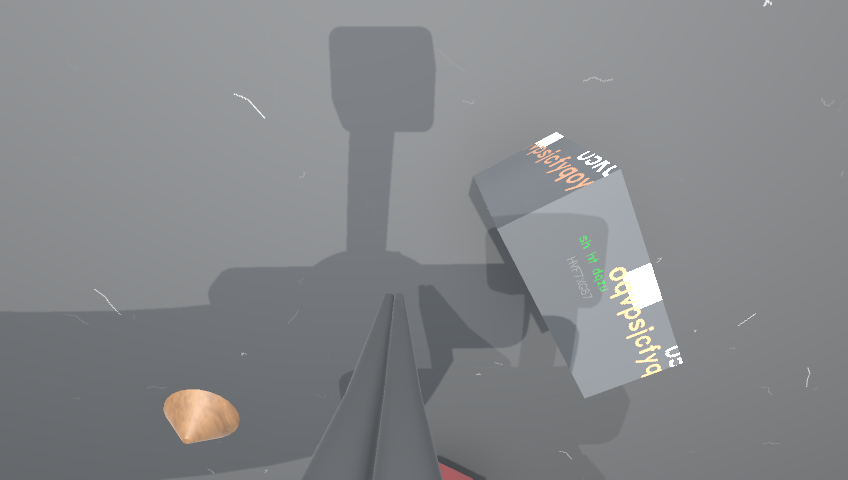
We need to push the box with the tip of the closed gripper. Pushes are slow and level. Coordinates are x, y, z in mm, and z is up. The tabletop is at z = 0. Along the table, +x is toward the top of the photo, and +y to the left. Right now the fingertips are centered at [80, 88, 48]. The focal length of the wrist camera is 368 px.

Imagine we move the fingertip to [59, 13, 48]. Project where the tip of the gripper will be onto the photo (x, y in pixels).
[583, 347]

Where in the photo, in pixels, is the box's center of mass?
[570, 262]

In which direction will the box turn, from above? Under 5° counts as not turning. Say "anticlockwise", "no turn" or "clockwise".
anticlockwise

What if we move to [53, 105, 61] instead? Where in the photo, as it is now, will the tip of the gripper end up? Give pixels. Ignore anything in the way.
[352, 385]
